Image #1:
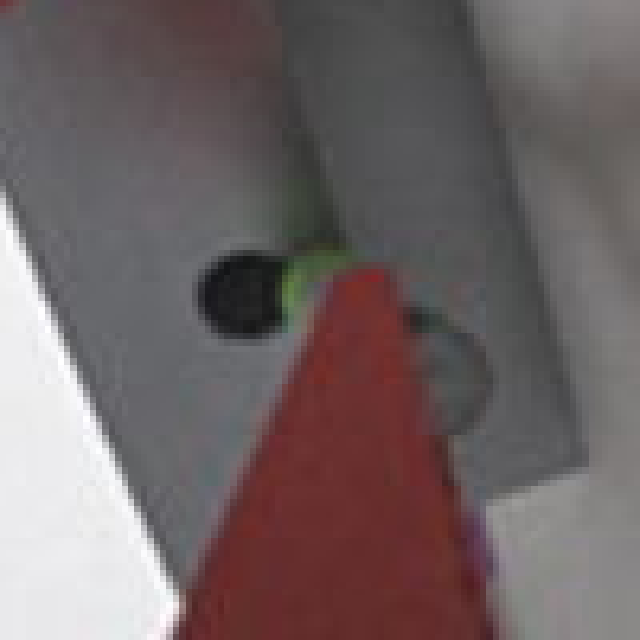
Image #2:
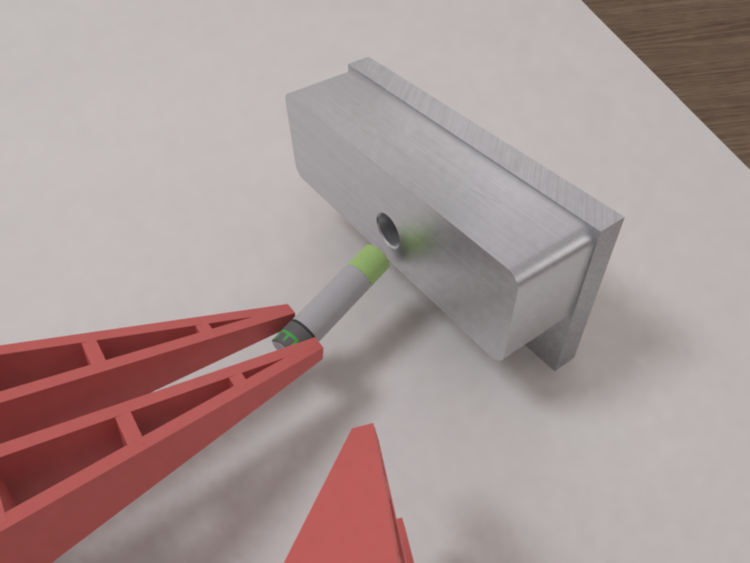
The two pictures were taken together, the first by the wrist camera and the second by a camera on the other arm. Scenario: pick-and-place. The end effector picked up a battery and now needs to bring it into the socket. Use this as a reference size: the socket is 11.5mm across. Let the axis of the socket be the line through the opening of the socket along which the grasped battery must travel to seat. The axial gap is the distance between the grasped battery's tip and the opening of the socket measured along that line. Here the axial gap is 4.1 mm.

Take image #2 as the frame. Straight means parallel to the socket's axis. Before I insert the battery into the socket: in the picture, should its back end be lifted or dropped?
Lifted
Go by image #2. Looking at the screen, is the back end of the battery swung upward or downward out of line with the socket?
downward
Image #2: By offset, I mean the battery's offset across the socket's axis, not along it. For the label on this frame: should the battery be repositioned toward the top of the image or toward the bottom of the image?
Top
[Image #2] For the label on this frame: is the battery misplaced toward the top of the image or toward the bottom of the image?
Bottom
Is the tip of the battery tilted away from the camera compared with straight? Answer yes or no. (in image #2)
yes
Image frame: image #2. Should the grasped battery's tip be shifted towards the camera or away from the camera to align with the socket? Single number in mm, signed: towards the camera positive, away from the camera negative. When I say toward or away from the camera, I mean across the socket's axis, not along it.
6.8
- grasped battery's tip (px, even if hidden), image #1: [327, 292]
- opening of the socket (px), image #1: [248, 297]
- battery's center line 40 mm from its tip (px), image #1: [422, 375]
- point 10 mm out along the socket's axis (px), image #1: [257, 339]
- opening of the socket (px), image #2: [387, 230]
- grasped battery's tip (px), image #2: [377, 256]
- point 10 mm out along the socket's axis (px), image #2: [361, 243]
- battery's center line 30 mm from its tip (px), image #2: [316, 319]
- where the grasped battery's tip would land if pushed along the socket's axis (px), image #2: [387, 250]
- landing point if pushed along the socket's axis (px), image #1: [322, 276]
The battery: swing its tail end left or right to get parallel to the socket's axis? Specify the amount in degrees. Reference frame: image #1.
left, 7.5°
